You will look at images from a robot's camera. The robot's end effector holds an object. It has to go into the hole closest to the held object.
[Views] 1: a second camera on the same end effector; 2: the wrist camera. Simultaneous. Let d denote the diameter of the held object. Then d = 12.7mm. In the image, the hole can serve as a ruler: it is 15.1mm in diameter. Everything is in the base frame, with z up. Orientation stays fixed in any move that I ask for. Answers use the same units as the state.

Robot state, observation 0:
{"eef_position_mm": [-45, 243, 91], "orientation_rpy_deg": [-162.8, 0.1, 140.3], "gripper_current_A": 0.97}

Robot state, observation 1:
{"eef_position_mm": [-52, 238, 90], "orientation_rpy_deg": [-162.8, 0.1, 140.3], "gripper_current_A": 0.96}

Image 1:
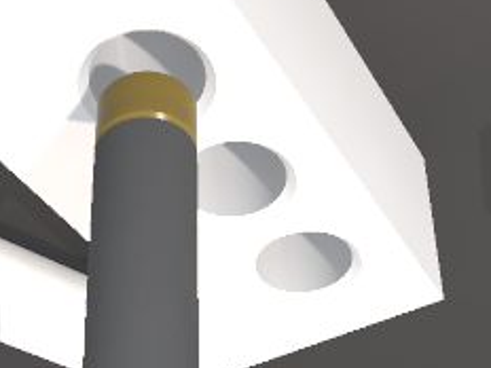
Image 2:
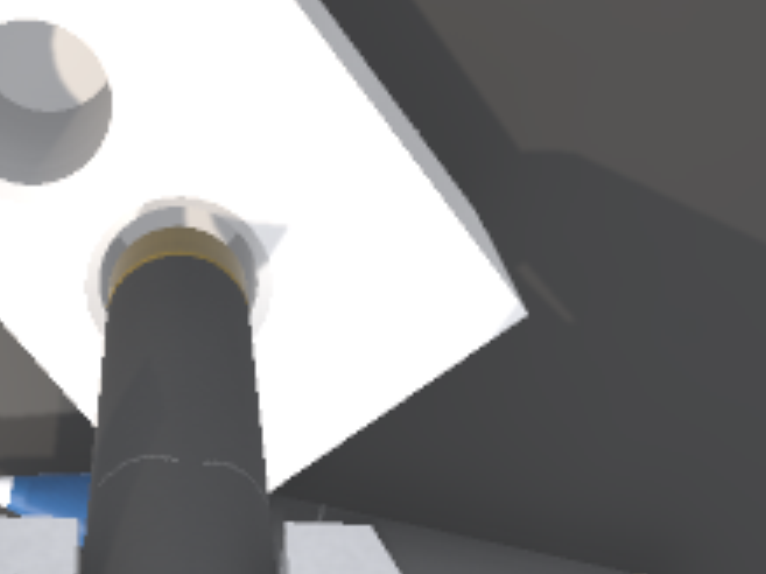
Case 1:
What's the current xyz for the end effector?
[-52, 238, 90]

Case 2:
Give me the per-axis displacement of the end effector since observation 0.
[-7, -5, -1]

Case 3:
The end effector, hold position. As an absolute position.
[-52, 238, 90]
